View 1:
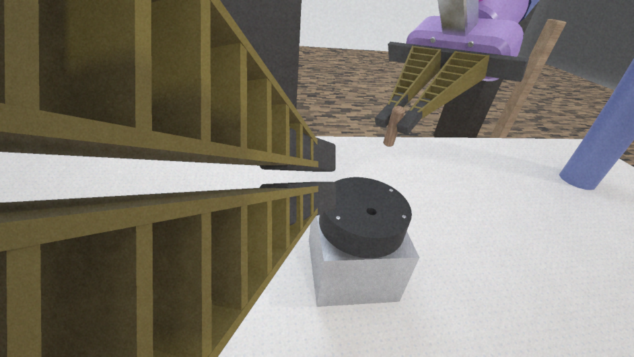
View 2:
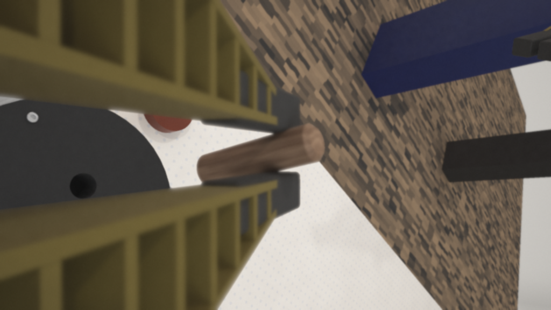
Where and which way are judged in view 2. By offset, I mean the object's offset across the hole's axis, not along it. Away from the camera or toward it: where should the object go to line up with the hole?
Toward it
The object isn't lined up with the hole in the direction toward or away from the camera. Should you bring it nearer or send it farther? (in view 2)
Nearer
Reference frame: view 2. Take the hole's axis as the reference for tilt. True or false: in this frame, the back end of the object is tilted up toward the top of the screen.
True
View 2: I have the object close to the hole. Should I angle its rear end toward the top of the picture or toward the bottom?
Bottom
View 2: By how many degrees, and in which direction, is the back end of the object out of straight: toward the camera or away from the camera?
10°, away from the camera
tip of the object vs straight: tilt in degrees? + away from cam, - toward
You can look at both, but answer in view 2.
-10°
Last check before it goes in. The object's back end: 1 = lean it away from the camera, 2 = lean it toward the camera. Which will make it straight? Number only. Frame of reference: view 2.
2
